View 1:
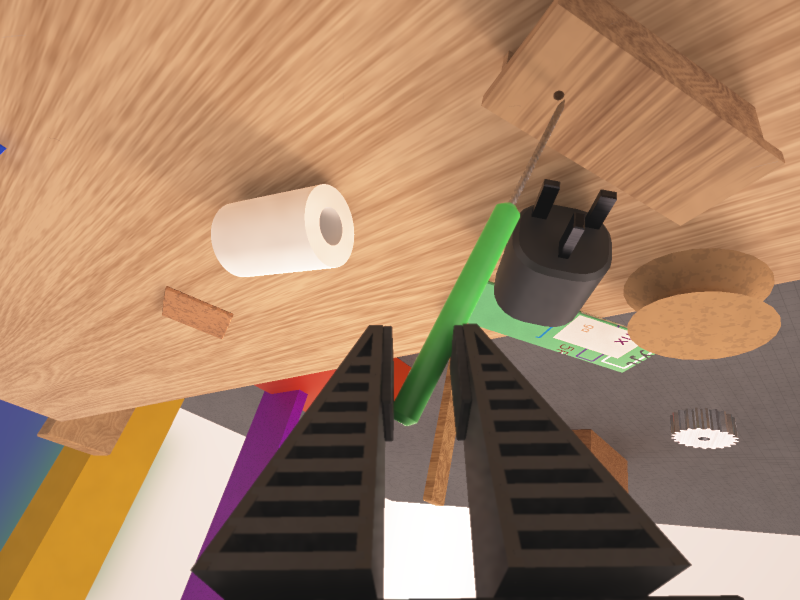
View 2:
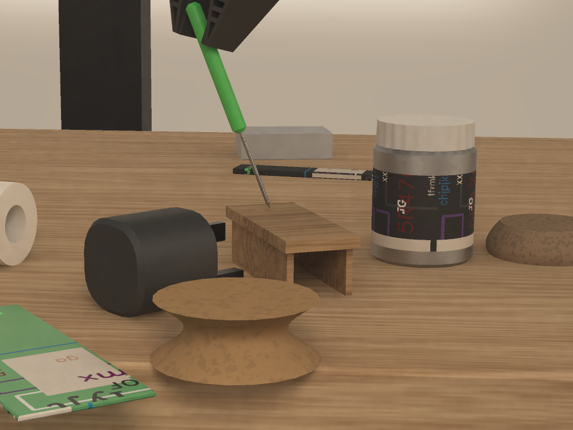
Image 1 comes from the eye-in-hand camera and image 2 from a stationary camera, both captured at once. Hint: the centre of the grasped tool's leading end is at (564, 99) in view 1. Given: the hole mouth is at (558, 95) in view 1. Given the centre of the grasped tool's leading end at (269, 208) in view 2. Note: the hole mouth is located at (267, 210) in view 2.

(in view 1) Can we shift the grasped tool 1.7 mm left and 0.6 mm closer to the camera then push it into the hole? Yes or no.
No. Swing the grasped tool's rear end 18° right and 11° closer to the camera, pivoting on its leading end. Then make that move, and slide it straight in.
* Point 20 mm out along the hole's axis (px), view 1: (555, 139)
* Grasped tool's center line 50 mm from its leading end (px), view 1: (492, 241)
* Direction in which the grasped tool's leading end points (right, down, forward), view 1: [0.47, -0.85, 0.25]
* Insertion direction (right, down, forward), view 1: [0.22, -0.82, 0.52]
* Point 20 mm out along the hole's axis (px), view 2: (267, 168)
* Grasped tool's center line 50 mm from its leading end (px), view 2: (232, 109)
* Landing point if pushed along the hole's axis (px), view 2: (269, 210)
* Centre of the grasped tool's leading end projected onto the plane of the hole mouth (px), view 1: (564, 96)
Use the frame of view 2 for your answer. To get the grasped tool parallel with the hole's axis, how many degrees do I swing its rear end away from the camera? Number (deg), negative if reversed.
-1
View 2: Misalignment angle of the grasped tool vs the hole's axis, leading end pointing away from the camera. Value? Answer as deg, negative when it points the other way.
-1
